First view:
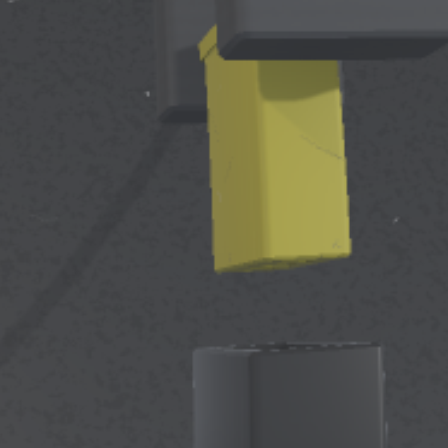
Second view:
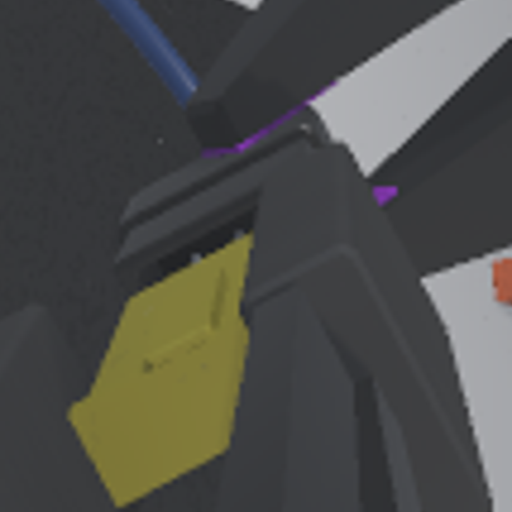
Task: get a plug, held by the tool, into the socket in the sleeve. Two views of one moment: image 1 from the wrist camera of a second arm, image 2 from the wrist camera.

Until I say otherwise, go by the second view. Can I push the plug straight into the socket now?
Yes. It's lined up and straight, so push it straight in.
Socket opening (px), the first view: [280, 346]
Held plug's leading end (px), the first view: [277, 265]
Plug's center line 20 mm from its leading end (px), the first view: [267, 70]
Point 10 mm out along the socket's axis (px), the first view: [276, 246]
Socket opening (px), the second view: [234, 262]
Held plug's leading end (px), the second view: [229, 288]
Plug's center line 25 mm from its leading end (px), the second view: [208, 395]
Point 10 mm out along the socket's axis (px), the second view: [227, 296]
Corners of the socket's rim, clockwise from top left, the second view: [133, 272], [297, 184], [335, 252], [170, 341]
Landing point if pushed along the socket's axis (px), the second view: [234, 262]
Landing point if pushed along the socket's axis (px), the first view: [280, 346]

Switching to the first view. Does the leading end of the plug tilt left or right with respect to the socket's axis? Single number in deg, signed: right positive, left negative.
0
